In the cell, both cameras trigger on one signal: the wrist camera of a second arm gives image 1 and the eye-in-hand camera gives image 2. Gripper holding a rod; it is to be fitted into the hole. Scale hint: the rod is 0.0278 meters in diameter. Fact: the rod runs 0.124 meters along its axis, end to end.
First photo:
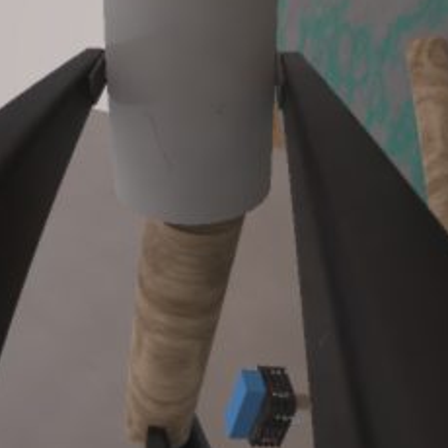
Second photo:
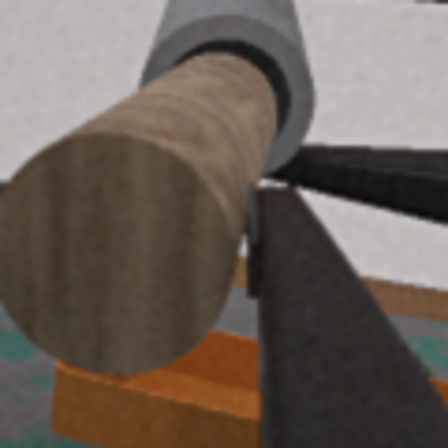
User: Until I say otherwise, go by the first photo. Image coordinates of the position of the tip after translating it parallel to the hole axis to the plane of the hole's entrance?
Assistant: (196, 177)

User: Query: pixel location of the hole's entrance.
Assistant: (192, 181)

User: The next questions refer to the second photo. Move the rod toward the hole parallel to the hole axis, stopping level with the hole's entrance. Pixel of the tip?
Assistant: (216, 103)

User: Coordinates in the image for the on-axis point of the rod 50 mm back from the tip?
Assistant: (189, 149)

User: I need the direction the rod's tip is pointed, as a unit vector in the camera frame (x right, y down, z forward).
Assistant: [0.03, -0.25, 0.97]

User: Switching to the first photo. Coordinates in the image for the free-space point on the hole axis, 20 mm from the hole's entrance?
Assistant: (194, 242)

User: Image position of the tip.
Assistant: (196, 203)

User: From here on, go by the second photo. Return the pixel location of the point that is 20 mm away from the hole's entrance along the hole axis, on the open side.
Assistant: (225, 128)

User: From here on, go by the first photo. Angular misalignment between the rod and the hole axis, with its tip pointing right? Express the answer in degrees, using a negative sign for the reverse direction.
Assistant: +10

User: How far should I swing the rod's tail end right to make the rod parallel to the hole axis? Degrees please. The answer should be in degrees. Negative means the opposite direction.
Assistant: +10

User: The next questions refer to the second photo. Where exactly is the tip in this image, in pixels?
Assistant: (216, 114)

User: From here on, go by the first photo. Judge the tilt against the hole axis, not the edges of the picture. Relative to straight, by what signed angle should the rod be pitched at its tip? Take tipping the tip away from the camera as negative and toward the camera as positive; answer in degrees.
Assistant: -5°

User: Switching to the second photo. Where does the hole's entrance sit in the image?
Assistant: (226, 101)

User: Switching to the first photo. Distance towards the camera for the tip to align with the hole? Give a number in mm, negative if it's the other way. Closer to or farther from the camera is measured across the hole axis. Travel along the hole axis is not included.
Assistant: +2.2

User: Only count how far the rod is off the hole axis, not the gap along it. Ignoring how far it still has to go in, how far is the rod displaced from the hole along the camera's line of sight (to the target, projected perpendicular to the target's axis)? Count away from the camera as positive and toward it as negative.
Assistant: +2.2 mm

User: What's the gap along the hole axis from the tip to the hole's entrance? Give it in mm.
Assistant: 8.3 mm

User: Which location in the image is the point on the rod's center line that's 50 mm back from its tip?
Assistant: (175, 319)

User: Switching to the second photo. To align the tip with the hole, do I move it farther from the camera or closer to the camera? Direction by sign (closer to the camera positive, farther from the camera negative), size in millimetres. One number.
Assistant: +0.7
